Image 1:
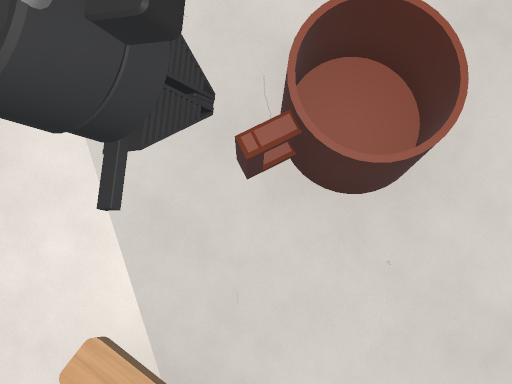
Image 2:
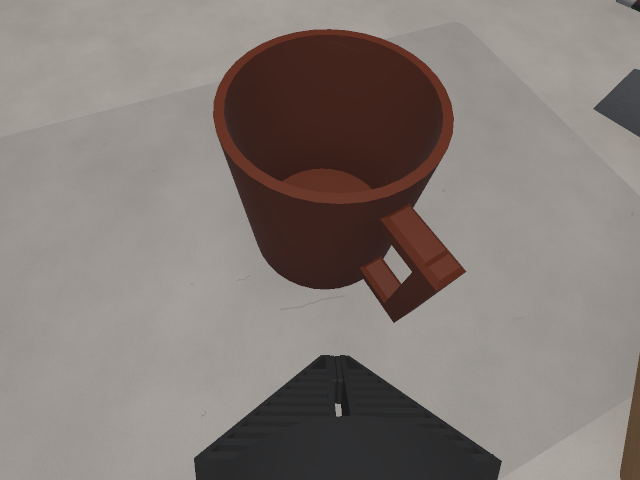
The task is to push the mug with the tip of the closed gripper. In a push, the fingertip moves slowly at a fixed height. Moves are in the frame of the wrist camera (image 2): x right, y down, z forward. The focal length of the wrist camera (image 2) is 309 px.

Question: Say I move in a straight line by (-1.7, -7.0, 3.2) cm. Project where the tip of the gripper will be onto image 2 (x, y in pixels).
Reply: (298, 205)

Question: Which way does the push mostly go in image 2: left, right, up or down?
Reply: up

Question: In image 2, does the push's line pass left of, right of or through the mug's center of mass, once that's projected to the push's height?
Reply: Left of it

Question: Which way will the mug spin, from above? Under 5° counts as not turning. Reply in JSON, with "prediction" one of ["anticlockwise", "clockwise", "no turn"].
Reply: {"prediction": "clockwise"}

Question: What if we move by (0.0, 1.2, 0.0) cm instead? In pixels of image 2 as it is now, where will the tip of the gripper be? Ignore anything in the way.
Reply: (334, 395)

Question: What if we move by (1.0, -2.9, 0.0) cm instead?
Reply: (357, 297)
